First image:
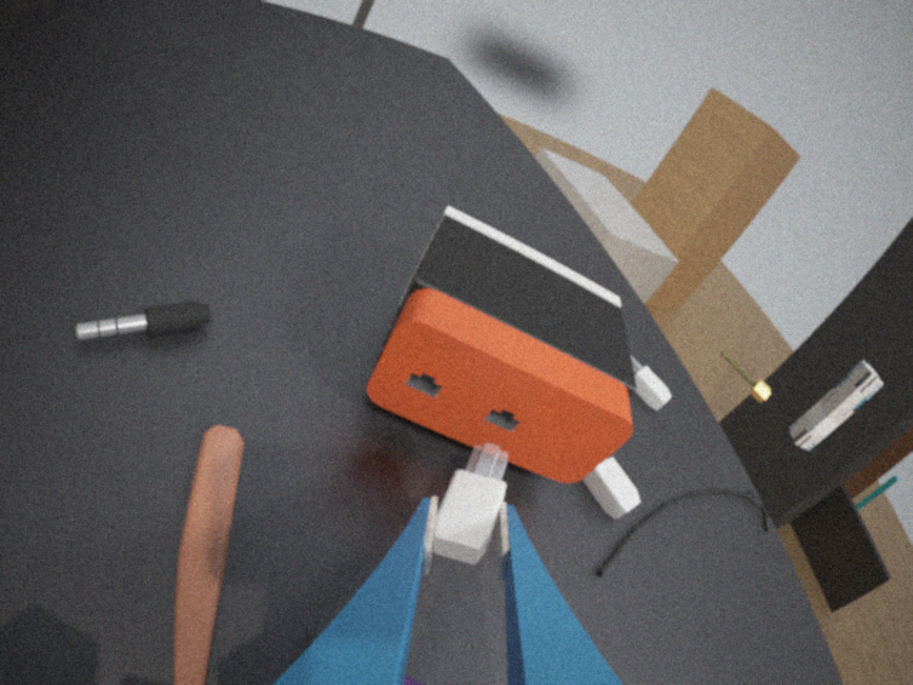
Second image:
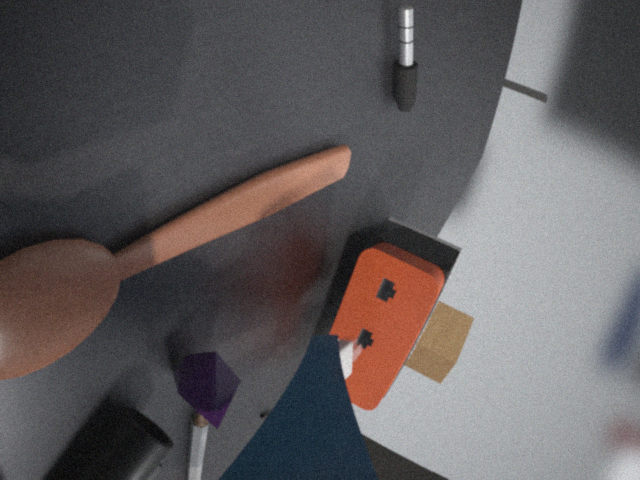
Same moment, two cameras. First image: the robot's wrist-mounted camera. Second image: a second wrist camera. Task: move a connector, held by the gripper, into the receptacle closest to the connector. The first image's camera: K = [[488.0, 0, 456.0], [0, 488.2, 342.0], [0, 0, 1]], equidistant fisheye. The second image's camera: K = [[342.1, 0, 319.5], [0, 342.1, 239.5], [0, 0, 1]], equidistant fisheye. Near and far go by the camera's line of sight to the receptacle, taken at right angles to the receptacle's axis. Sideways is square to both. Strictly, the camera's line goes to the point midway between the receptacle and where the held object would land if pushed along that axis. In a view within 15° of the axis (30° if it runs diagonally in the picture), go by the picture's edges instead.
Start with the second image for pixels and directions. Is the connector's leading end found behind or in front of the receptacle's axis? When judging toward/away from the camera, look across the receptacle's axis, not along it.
In front
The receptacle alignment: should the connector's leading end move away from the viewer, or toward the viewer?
Away
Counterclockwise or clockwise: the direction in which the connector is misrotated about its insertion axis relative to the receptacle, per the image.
counterclockwise
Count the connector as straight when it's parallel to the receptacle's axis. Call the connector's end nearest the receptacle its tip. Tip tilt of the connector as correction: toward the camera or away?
As correction, the tip should be tilted 10° toward the camera.
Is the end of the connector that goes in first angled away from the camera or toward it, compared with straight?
away
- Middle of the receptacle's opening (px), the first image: [502, 420]
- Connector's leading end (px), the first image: [491, 454]
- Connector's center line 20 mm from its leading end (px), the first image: [475, 497]
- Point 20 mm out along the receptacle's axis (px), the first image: [497, 463]
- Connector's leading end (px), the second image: [351, 347]
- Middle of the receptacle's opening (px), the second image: [363, 338]
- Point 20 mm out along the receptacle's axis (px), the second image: [349, 354]
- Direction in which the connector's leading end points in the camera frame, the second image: [0.41, 0.01, 0.91]
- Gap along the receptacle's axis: 16.6 mm
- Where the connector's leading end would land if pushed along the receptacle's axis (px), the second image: [363, 334]
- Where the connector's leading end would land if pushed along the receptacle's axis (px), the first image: [495, 420]
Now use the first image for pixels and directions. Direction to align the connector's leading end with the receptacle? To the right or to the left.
Right
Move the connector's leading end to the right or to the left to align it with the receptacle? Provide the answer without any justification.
Right
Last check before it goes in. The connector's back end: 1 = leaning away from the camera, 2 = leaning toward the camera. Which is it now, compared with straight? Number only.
2
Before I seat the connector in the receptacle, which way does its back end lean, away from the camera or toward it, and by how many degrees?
Toward the camera, by 5 degrees.
